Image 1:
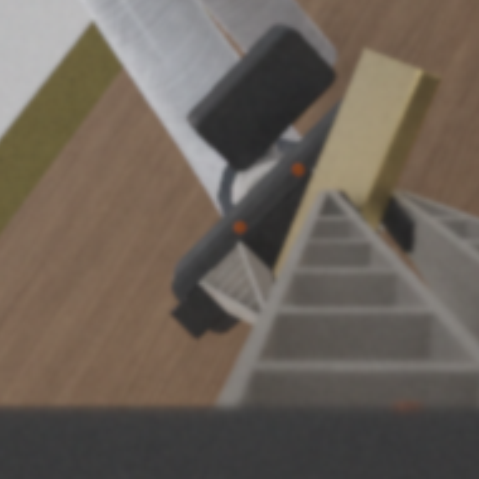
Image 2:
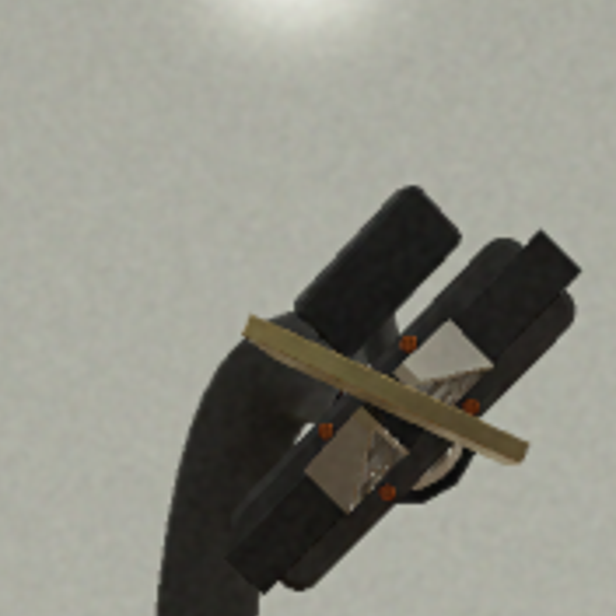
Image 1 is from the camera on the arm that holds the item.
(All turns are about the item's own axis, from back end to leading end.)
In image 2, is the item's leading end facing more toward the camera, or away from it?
toward

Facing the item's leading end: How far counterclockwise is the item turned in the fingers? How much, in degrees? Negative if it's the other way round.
+20

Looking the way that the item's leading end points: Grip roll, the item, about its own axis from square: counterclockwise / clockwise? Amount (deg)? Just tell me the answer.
20° clockwise

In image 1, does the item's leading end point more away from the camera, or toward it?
away

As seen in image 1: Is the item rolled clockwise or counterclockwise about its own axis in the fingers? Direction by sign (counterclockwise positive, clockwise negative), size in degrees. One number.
-20
